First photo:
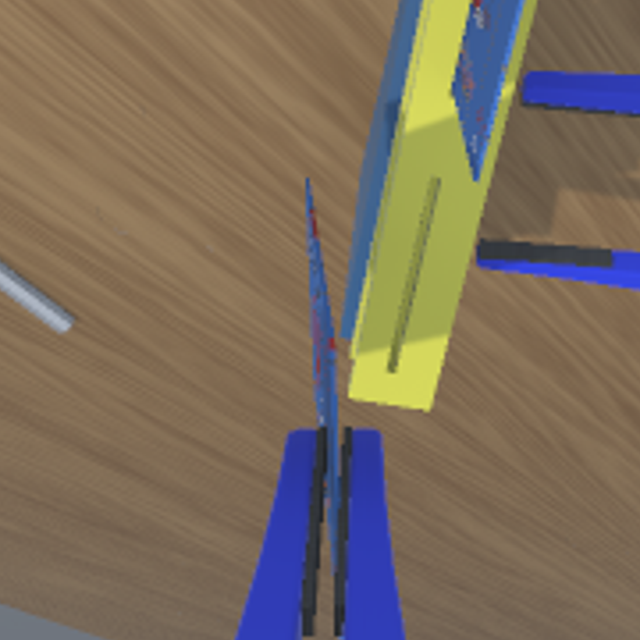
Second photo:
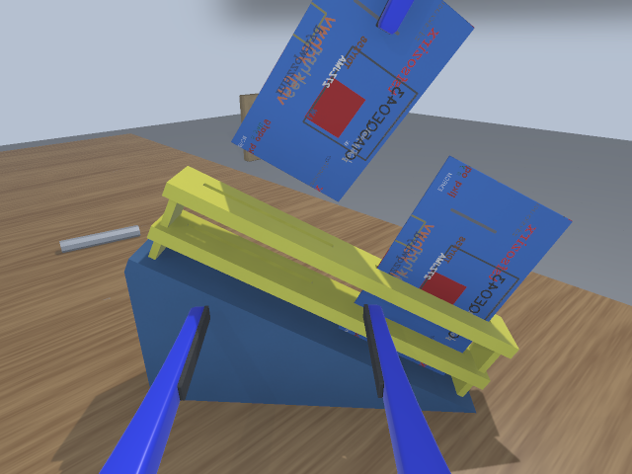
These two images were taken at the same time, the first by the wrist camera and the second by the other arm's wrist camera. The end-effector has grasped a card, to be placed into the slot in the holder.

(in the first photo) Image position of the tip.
[311, 288]
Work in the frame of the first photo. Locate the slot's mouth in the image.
[412, 280]
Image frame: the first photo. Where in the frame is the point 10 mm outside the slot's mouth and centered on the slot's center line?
[413, 299]
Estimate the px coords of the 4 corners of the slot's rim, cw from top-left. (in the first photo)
[430, 176], [441, 178], [395, 373], [385, 371]
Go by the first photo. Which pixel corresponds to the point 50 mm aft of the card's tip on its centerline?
[323, 388]
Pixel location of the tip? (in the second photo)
[287, 173]
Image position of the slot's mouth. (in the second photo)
[270, 215]
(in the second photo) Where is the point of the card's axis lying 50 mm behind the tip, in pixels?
[356, 72]
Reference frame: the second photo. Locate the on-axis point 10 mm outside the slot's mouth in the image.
[280, 194]
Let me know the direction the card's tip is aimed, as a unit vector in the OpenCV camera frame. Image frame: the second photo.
[-0.55, 0.70, 0.46]
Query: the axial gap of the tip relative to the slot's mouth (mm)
10.9 mm
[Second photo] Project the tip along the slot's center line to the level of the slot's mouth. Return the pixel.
[277, 194]
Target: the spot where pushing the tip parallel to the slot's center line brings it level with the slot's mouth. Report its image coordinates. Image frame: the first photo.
[314, 267]
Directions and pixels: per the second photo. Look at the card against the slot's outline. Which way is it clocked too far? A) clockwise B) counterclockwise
B
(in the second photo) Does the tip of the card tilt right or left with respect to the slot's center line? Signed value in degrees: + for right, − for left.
-7.7
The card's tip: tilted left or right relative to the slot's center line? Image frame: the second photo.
left
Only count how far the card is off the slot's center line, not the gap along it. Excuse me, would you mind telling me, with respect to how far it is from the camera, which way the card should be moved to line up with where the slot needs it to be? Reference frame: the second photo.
Nearer the camera
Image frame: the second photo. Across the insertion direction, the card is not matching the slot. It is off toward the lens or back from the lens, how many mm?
Back from the lens, 24.3 mm.
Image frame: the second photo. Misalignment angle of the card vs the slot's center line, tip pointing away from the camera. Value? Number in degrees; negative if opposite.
5.0
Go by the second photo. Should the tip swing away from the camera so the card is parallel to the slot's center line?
no
